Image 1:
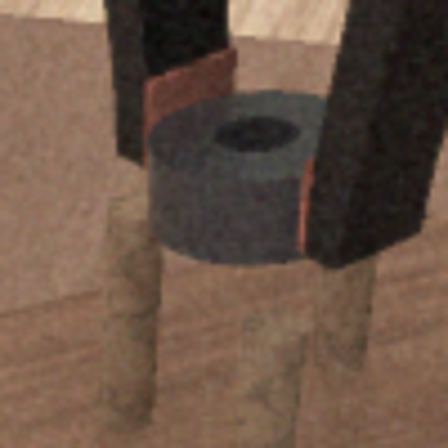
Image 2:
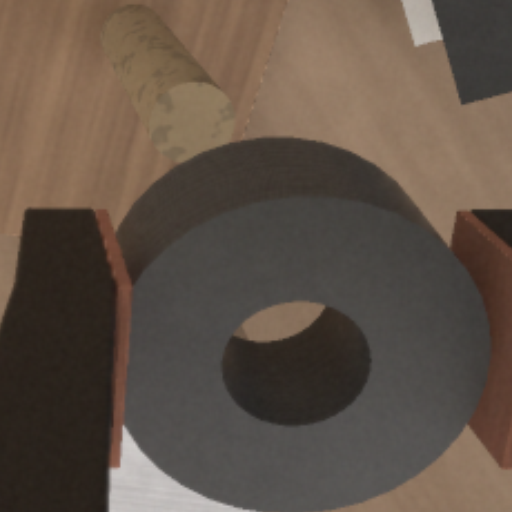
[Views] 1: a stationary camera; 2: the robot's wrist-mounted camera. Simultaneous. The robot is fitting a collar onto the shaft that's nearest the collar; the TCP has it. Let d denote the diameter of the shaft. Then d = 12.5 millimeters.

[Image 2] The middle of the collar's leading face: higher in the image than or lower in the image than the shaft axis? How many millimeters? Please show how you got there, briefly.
Leading end at (265, 286), shaft at (192, 123)
Gap along the axis ≈ 29.3 mm
Pushed straight on, it lands at (209, 194)
Its miss has a component of 71.1 px toward the bottom of the picture
Scale that way ≈ 6.39 px/mm
Offset = 71.1 / 6.39 = 11.1 mm
So: lower, 11.1 mm
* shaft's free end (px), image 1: (274, 325)
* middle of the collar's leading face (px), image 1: (257, 218)
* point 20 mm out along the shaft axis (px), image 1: (283, 235)
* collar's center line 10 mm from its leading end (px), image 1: (256, 168)
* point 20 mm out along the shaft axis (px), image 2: (226, 173)
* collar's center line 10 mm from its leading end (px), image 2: (282, 330)
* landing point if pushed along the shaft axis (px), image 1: (244, 351)
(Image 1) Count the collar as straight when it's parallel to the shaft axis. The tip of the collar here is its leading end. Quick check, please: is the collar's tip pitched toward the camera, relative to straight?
Yes
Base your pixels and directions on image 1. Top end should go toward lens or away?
toward
